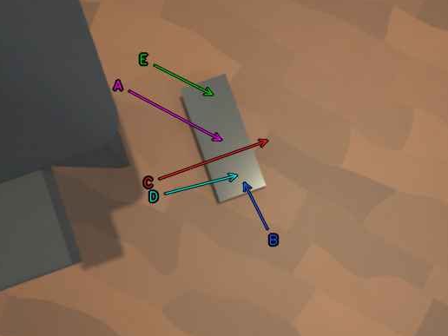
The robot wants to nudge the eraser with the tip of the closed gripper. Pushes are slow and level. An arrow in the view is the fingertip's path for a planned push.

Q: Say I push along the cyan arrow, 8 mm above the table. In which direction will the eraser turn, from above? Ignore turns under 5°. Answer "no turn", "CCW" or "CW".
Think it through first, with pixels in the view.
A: The push goes from (165, 193) to (236, 175).
In the view, it goes mostly right.
The center of mass is at (223, 140).
The push's line passes below the center of mass.
Pushing right, below the center of mass, turns it counterclockwise.
Answer: CCW
